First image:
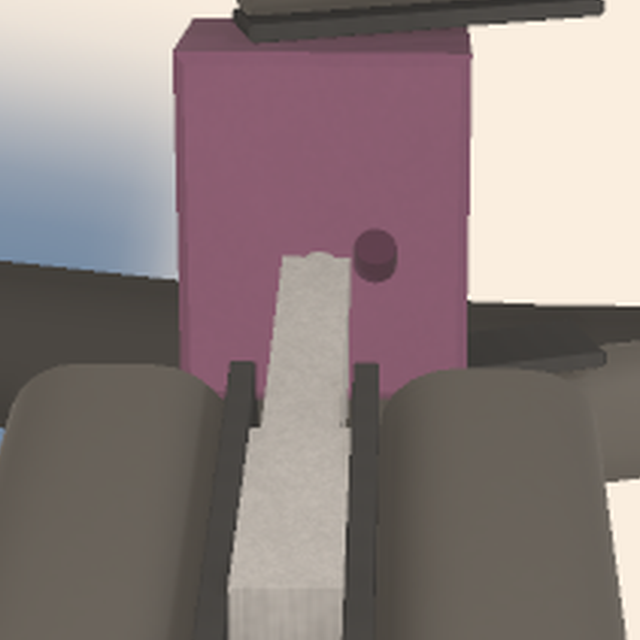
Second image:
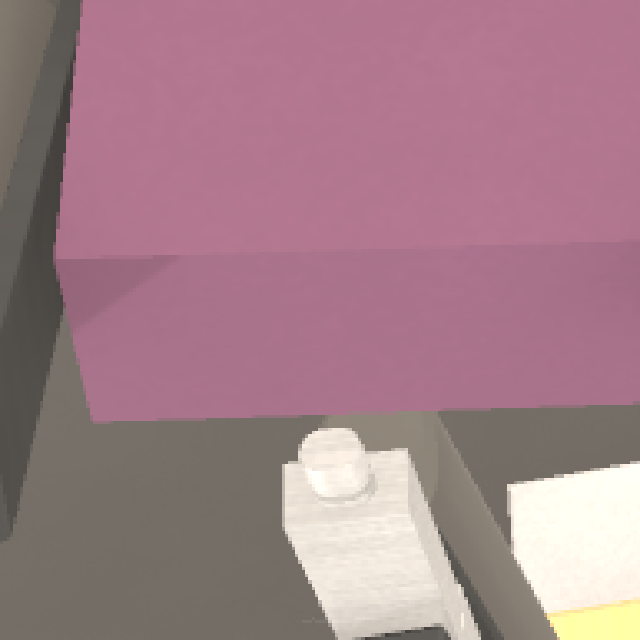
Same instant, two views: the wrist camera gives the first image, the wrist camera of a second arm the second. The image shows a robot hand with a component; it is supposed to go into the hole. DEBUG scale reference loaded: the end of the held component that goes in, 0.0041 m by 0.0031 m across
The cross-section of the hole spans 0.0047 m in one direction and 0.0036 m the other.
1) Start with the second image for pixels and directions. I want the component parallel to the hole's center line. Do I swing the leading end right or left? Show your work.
Leading end at [329, 449]
20 mm back along its center line: [387, 586]
If it were straight, that would be at [339, 588]
The difference has a component of 48.1 px right
At about 14.2 px/mm, that's 48.1 / 14.2 = 3.4 mm
Its back end leans asin(3.4 / 20) = 10° that way, so its leading end points left
=> right

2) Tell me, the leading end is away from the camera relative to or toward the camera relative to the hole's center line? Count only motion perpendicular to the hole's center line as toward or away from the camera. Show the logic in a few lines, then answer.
The second image: leading end at [329, 449], hole at [415, 291]
The first image: leading end at [319, 276], hole at [375, 256]
Let g be the gap along the axis, d the offset away from the second image's camera, and s the offset to the right in the second image
s ≈ -5.5 mm
In the second image it looks 9.7 mm out along the axis: 0.54 g - 0.84 d - 0.04 s = 9.7
In the first image it looks -3.8 mm across the axis (right is positive): -1.0 d + 0.03 s = -3.8
Solving: g = 23.2 mm, d = 3.6 mm
=> away

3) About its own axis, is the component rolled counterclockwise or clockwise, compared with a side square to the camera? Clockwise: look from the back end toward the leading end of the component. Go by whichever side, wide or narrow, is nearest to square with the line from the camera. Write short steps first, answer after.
Across its leading end, its midline runs from [298, 453] to [360, 445]
Square to the camera, that would run from [300, 463] to [358, 435]
So it's rolled about 20° counterclockwise
=> counterclockwise

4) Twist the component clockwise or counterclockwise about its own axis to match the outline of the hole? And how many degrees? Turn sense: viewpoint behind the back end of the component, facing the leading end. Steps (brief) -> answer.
Across its leading end, its midline runs from [298, 453] to [360, 445]
Matched to the hole, that would run from [298, 452] to [360, 445]
So it's rolled about 0°
=> 0°
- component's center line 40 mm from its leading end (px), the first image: [288, 632]
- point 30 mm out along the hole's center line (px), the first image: [366, 384]
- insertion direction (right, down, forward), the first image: [-0.01, -0.28, 0.96]
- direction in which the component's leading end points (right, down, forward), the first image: [-0.01, -0.44, 0.90]
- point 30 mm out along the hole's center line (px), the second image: [419, 544]
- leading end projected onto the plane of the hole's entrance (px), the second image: [313, 241]
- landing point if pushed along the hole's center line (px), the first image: [333, 190]

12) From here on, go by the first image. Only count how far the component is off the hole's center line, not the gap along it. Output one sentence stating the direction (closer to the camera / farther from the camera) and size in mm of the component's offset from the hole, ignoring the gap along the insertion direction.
The component is 5.2 mm closer to the camera.
